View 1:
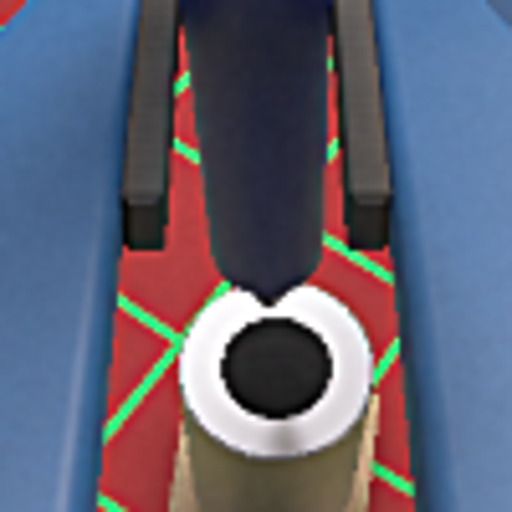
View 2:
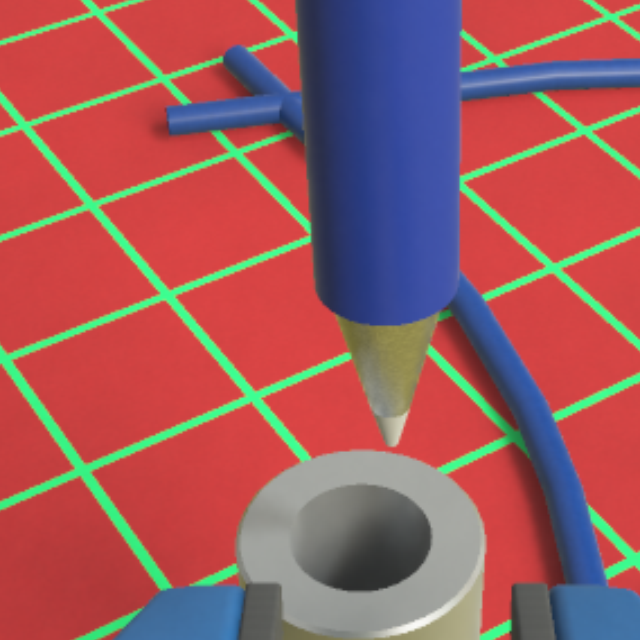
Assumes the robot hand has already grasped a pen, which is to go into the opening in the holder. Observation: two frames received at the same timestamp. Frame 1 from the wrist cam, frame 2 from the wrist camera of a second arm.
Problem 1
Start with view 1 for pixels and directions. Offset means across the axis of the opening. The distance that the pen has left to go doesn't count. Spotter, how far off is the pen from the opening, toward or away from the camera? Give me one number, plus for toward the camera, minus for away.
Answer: -2.4 mm
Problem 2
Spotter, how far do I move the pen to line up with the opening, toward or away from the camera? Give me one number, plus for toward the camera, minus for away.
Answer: +2.4 mm
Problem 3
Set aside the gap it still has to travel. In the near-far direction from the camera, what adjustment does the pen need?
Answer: Move it nearer the camera.
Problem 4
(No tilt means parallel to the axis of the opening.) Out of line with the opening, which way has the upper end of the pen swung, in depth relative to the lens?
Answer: Toward the lens
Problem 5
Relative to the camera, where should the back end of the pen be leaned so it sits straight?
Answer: Away from the camera
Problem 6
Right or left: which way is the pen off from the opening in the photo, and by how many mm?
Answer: Left, 0.9 mm
